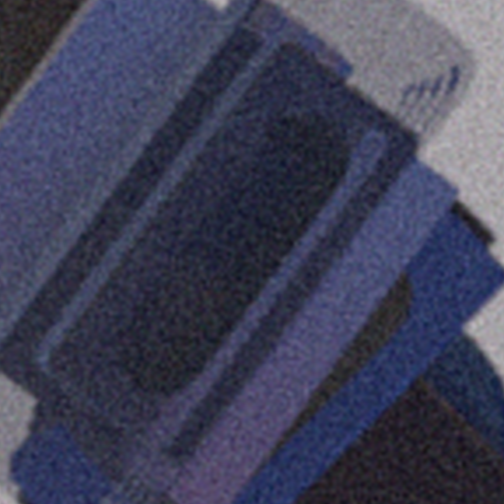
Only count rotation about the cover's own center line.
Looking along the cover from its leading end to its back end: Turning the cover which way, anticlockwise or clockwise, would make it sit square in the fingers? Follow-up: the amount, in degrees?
clockwise, 8.2 degrees
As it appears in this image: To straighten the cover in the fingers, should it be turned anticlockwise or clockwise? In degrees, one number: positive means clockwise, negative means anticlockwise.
8.2
